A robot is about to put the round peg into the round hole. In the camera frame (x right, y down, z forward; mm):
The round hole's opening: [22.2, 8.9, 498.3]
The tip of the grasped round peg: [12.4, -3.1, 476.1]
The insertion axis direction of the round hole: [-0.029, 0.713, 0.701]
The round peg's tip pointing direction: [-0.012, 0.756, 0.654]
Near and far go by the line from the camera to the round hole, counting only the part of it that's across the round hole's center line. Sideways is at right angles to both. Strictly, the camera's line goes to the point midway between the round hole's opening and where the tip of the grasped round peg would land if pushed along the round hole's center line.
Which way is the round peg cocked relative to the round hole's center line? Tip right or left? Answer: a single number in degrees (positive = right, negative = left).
1
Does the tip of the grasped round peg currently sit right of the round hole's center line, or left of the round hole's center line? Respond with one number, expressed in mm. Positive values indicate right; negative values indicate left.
-10
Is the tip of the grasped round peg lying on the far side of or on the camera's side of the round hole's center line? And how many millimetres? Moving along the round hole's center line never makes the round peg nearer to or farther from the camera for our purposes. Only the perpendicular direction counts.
Camera's side, 8 mm
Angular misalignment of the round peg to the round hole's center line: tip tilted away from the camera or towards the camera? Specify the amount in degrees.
Towards, 4°
